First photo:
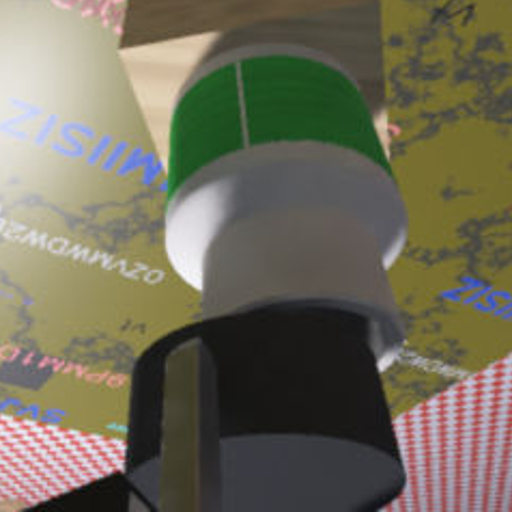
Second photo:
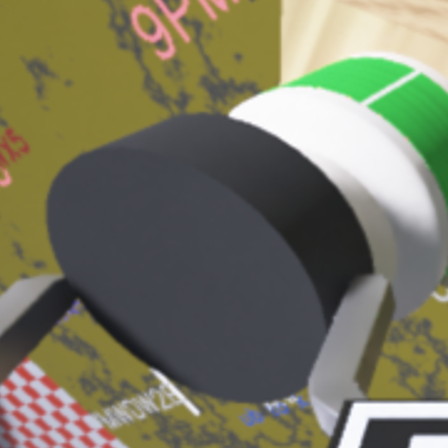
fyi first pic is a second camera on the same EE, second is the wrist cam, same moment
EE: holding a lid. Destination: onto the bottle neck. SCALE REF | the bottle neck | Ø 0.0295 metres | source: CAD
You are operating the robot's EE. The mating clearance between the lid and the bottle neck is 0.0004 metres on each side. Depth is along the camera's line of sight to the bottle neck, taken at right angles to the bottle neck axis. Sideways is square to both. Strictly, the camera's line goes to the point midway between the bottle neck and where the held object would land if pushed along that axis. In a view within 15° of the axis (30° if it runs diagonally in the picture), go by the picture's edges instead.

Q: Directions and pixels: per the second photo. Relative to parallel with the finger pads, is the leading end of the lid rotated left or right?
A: right
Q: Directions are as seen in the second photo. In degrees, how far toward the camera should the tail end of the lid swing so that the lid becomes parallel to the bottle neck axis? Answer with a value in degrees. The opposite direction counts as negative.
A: 0.0
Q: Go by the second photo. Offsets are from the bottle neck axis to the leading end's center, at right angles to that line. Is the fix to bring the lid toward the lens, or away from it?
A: Away from the lens, 6.5 mm.
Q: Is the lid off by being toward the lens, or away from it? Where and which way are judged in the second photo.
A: Toward the lens, 6.5 mm.
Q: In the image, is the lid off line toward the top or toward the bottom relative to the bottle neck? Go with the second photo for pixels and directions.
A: Toward the top
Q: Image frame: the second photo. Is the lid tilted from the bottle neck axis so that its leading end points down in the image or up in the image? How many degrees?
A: 0.0 deg
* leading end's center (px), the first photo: (253, 375)
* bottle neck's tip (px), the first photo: (303, 351)
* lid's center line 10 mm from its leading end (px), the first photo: (261, 465)
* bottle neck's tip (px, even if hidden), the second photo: (260, 275)
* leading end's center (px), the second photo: (254, 243)
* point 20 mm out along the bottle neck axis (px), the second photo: (157, 360)
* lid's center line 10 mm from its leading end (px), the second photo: (202, 281)
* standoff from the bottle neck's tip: 2.6 mm
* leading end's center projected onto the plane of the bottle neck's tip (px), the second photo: (265, 234)
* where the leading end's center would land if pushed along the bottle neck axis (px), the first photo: (252, 355)
